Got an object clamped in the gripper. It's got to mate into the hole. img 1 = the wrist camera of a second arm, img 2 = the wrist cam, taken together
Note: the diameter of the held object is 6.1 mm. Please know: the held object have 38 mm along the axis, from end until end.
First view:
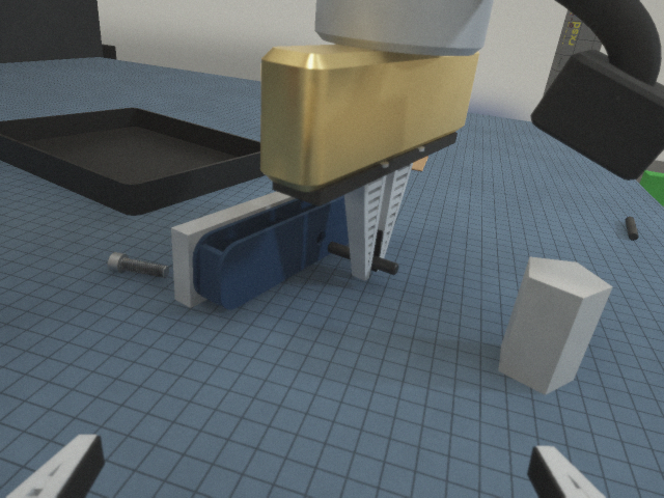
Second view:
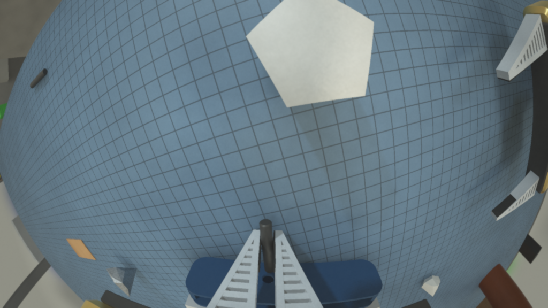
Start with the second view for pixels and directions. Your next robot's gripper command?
Swing the object's back end 4° right, pivoting on its leading end. Move the object 1 mm left and 2 mm closer to the camera. Then guide it straight in.
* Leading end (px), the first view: [329, 246]
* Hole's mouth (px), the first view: [321, 238]
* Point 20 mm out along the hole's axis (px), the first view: [353, 250]
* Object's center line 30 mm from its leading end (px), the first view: [382, 264]
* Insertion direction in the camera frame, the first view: [-0.83, -0.32, 0.46]
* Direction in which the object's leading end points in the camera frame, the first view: [-0.86, -0.30, 0.41]
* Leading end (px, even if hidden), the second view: [269, 269]
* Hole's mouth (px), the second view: [268, 278]
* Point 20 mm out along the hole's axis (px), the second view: [268, 257]
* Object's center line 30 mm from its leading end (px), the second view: [266, 233]
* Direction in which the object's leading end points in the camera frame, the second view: [0.04, 0.94, 0.34]
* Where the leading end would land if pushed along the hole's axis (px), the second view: [269, 275]
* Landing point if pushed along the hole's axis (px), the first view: [320, 242]
